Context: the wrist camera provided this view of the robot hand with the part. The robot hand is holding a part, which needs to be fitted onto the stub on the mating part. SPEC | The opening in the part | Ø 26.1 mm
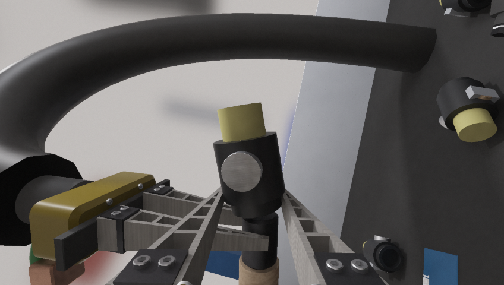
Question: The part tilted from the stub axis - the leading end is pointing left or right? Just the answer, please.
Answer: right
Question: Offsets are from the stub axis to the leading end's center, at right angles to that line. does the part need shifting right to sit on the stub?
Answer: yes
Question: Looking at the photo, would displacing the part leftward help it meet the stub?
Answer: No
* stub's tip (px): (260, 213)
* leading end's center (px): (256, 206)
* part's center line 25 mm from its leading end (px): (250, 172)
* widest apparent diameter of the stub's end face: 31 px
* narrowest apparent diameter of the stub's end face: 13 px
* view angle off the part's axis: 68°
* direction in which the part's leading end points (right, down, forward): [0.17, 0.98, 0.14]
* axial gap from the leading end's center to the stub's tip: 4.9 mm
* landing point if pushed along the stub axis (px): (256, 213)
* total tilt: 11°
